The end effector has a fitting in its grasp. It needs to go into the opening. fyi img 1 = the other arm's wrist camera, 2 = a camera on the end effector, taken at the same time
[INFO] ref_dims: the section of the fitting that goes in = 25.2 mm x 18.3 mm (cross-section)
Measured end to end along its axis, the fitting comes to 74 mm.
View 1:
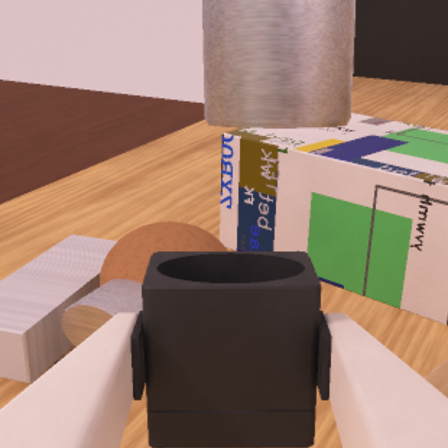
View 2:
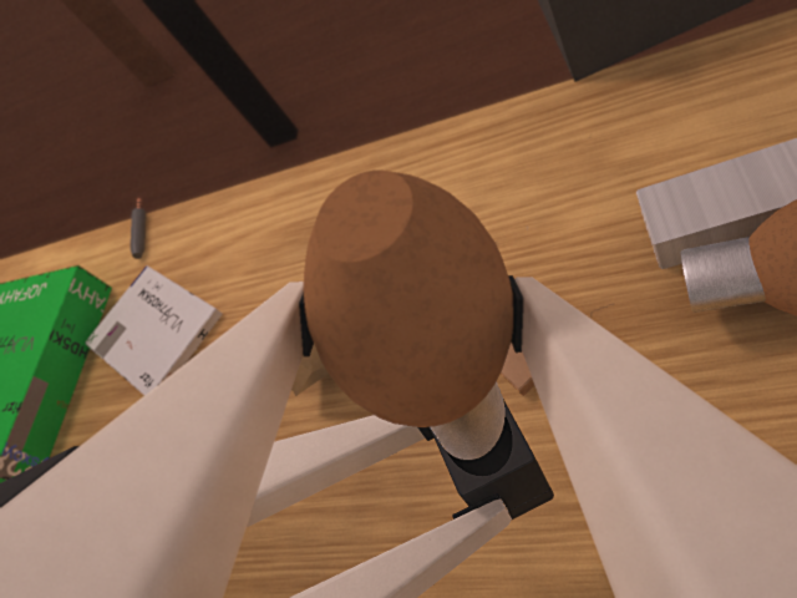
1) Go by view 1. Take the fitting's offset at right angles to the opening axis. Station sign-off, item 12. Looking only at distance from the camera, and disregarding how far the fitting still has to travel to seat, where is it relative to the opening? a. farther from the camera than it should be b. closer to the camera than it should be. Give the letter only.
a
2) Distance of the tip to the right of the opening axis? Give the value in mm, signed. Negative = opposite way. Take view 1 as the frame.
7.7
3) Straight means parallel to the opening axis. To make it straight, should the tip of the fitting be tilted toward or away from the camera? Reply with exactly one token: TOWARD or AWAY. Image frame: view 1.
AWAY
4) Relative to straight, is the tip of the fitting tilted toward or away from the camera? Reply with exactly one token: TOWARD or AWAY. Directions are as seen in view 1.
TOWARD
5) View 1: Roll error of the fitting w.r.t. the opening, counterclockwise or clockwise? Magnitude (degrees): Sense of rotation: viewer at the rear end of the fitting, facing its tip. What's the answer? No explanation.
Clockwise, 20°
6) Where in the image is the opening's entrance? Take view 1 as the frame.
(230, 267)
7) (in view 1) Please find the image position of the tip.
(276, 124)
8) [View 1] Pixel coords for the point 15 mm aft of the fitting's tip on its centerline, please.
(277, 29)
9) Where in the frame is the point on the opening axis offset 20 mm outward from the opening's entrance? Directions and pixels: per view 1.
(230, 153)
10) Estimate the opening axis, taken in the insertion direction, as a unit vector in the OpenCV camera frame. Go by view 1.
[0.00, 0.93, 0.37]
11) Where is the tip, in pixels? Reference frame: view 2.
(469, 414)
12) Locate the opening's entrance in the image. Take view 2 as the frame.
(475, 433)
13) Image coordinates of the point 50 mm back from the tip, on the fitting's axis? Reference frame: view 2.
(406, 296)
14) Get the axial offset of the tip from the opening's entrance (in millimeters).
24.5 mm
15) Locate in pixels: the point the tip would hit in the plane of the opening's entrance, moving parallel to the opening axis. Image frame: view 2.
(493, 453)
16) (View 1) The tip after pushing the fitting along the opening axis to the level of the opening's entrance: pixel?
(273, 264)
